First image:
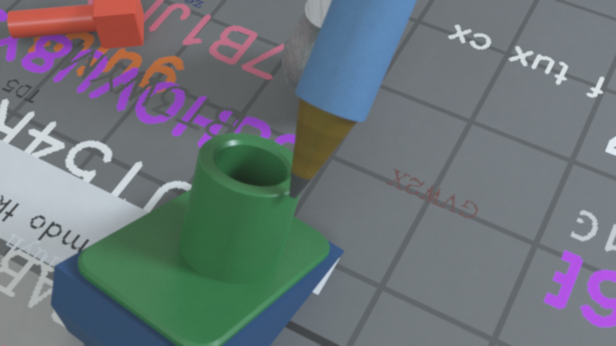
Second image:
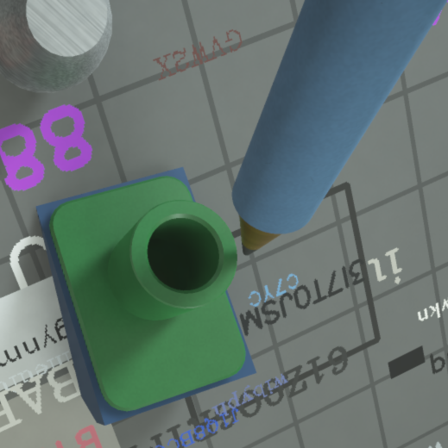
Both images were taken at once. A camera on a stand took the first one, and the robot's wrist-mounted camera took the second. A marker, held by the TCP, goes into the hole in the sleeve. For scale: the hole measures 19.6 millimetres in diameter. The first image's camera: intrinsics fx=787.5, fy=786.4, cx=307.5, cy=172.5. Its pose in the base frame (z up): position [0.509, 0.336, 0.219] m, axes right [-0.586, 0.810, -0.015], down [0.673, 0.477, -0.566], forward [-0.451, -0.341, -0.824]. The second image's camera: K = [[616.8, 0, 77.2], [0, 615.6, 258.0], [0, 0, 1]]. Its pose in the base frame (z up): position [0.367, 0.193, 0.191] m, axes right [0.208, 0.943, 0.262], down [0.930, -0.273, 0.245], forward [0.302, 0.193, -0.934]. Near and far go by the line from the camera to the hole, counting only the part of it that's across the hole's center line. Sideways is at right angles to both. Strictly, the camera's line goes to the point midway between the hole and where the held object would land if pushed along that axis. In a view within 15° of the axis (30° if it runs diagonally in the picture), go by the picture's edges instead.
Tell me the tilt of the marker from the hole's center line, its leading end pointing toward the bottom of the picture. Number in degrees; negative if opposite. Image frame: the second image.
18.6
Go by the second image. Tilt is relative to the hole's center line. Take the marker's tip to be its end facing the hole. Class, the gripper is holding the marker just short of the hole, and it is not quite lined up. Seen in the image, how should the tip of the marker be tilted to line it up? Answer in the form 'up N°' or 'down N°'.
up 18.6°
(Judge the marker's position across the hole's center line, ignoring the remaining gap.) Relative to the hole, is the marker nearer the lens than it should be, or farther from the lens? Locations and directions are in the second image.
Farther
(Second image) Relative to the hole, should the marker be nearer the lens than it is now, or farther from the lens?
Nearer
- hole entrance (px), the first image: [252, 162]
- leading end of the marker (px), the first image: [292, 196]
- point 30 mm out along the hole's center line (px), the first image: [278, 63]
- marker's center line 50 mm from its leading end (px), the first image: [369, 12]
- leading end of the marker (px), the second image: [246, 252]
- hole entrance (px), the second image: [184, 253]
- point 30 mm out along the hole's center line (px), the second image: [227, 224]
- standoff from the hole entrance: 0 mm
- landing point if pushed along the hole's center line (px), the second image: [245, 252]
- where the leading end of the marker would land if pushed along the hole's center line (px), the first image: [291, 198]
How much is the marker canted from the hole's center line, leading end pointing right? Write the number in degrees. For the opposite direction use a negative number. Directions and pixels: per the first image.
-6.1
